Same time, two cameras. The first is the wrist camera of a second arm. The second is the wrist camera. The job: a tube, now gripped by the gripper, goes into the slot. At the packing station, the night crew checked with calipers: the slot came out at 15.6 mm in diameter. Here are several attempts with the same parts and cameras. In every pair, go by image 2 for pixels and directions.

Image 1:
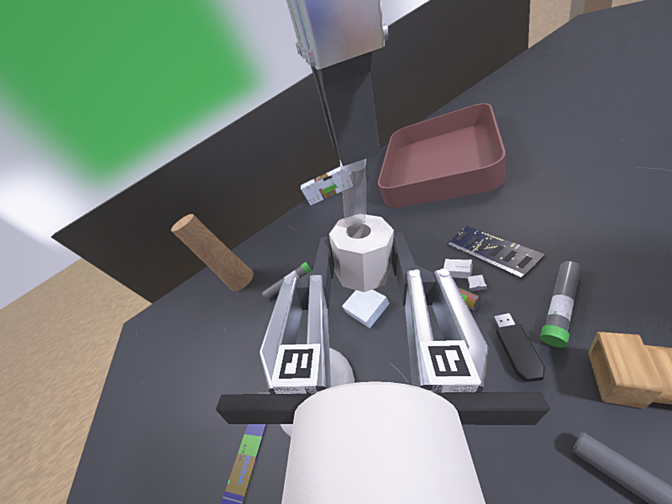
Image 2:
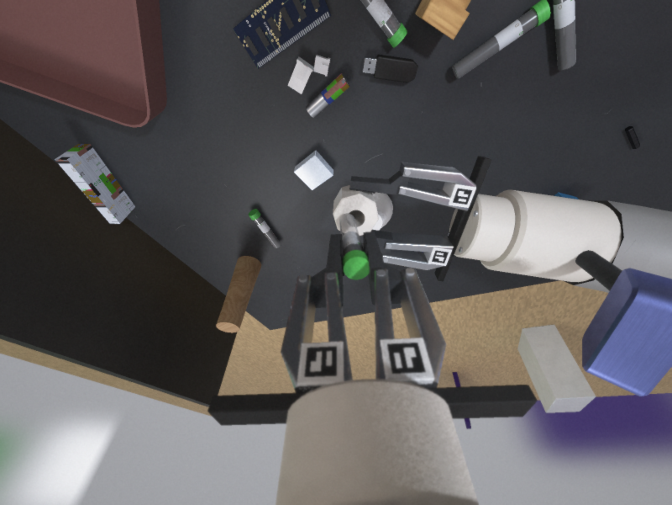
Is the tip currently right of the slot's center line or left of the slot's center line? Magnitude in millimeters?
7.7 mm left
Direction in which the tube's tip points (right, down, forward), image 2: [-0.04, -0.48, 0.88]
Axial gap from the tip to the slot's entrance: 2.2 mm

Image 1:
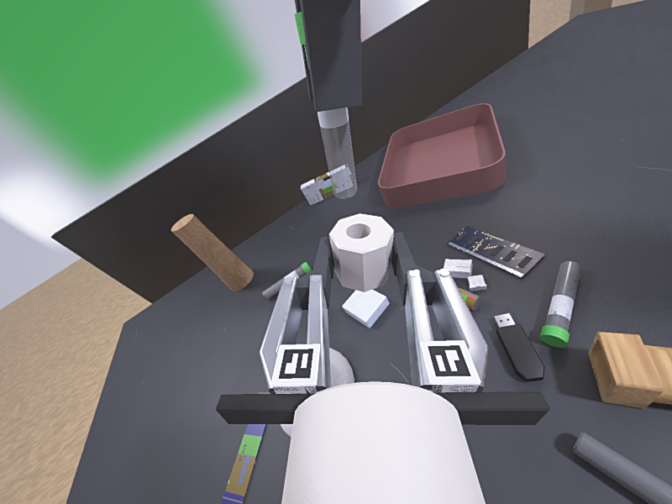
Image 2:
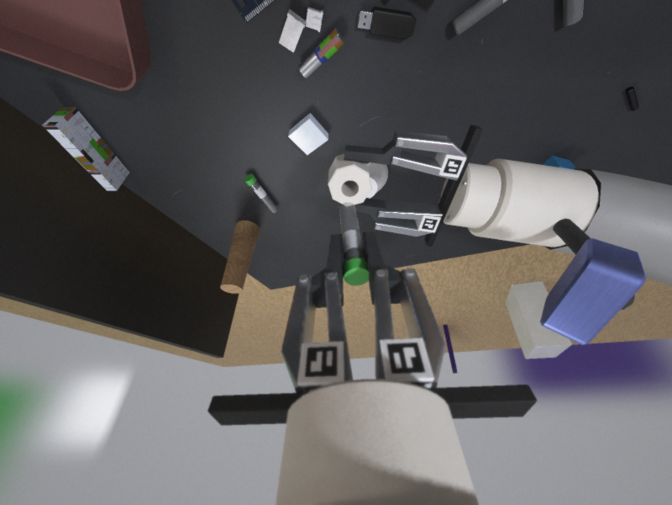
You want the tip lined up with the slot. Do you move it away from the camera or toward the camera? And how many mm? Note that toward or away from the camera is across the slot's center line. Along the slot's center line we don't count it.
5.4 mm toward
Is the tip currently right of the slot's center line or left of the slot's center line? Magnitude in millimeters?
3.6 mm left
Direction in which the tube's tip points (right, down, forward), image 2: [-0.05, -0.67, 0.74]
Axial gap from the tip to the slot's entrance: 25.6 mm

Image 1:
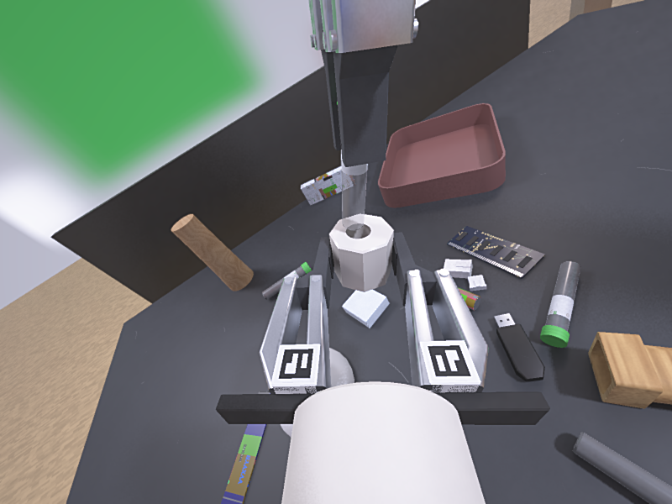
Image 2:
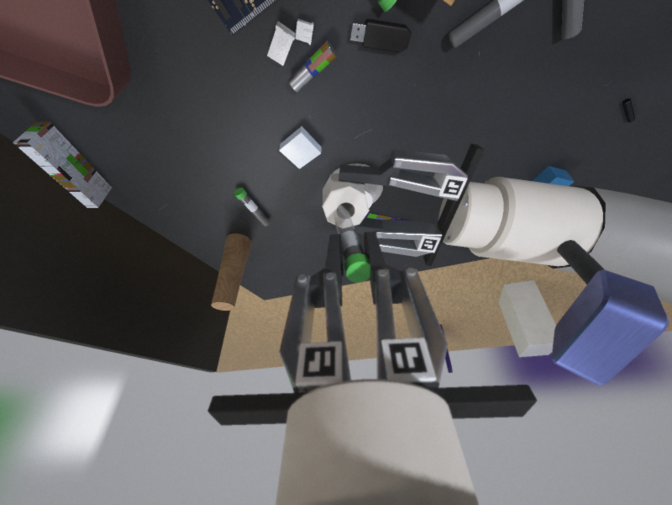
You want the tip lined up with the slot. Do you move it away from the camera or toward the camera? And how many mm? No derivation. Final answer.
2.2 mm toward
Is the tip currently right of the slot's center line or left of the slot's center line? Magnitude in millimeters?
3.9 mm left
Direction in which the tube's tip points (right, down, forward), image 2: [-0.12, -0.56, 0.82]
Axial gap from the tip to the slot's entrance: 3.0 mm
